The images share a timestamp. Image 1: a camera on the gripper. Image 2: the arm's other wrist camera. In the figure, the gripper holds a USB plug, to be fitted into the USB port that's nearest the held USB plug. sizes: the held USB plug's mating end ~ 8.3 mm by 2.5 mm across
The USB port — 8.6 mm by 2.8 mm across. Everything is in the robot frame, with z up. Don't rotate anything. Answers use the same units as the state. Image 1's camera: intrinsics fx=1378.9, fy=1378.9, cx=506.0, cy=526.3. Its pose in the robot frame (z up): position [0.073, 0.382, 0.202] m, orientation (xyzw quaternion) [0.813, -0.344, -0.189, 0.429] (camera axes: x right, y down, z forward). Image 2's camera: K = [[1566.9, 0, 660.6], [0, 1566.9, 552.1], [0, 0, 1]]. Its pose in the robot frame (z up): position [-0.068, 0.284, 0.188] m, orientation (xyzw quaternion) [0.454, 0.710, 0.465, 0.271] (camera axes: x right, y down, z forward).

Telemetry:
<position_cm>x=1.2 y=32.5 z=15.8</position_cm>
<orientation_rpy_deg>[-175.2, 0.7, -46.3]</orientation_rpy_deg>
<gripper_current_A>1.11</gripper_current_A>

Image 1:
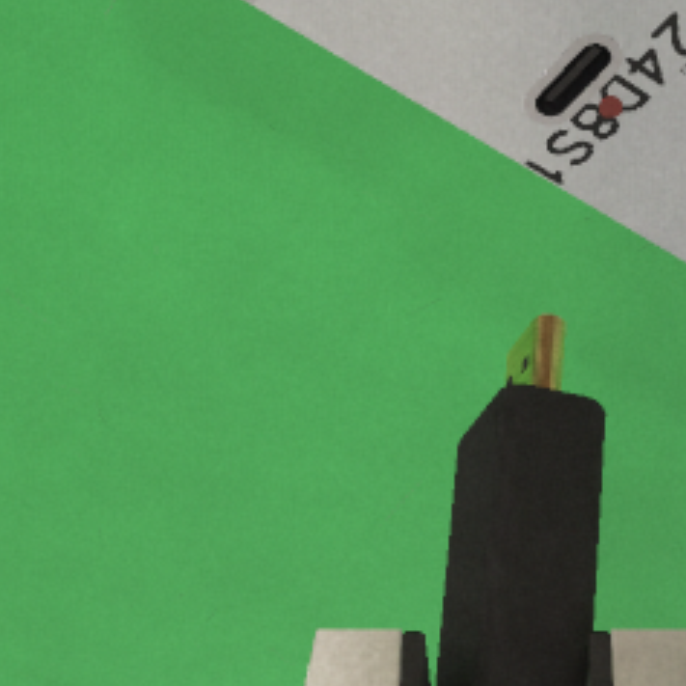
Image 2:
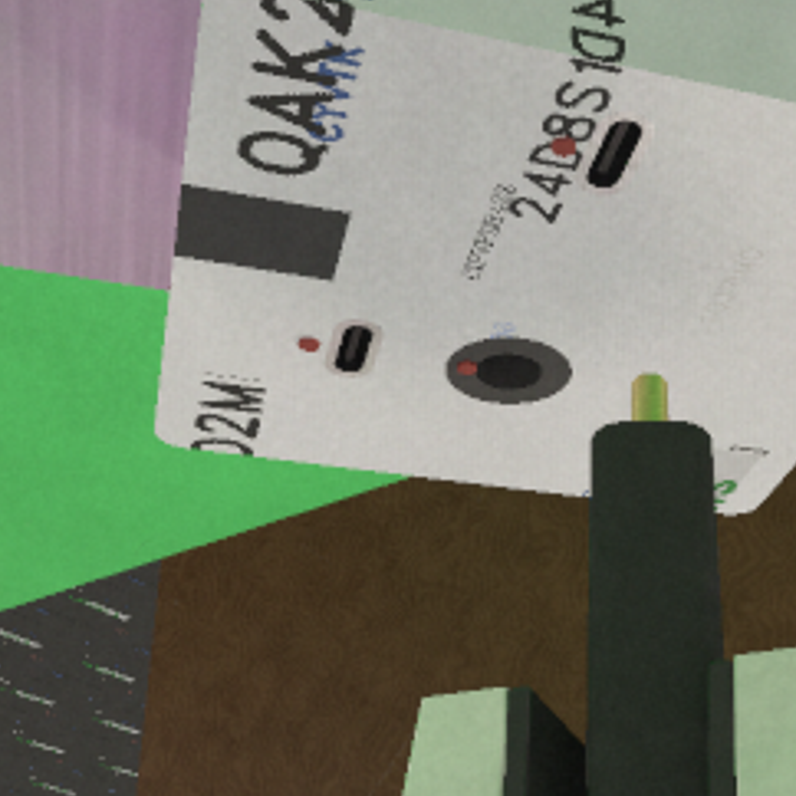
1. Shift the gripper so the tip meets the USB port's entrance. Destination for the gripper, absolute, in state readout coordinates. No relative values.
x=1.6 y=32.5 z=13.2
